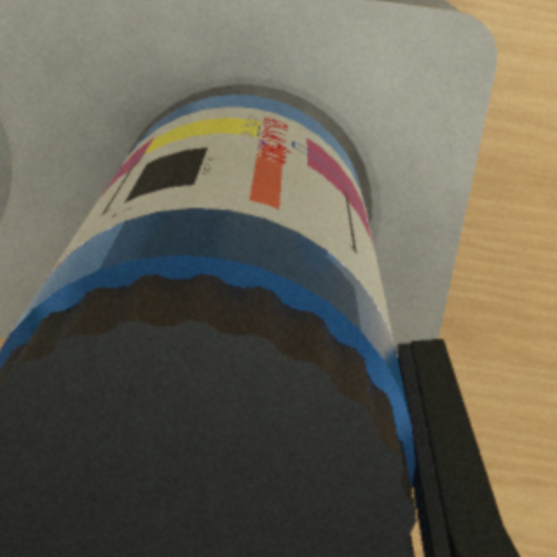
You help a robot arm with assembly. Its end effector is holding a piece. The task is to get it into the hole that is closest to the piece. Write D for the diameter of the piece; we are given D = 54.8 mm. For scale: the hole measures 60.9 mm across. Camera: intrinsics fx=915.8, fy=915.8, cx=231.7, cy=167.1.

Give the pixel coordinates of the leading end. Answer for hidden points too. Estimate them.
(239, 214)
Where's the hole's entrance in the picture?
(243, 211)
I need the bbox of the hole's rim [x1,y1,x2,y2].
[116, 85, 372, 328]
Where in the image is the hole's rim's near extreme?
(257, 86)
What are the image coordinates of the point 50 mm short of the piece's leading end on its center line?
(220, 312)
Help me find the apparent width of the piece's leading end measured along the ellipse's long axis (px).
229 px
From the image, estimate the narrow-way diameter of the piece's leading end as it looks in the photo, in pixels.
215 px
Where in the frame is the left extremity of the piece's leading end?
(125, 200)
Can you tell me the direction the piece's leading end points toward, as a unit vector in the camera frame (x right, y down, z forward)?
[0.07, -0.28, 0.96]
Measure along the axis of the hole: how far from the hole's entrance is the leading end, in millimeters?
13.9 mm
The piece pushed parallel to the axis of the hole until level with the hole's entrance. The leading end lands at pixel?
(241, 195)
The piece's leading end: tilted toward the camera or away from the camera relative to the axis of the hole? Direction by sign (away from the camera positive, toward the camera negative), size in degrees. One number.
0
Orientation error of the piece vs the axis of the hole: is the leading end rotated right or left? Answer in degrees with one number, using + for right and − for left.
1
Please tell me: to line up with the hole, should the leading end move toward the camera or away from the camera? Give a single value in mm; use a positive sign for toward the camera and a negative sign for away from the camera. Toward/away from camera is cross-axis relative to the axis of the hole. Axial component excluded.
-4.1
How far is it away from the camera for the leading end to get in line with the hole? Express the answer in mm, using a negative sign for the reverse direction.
4.1
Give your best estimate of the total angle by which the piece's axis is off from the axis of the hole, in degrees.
1°
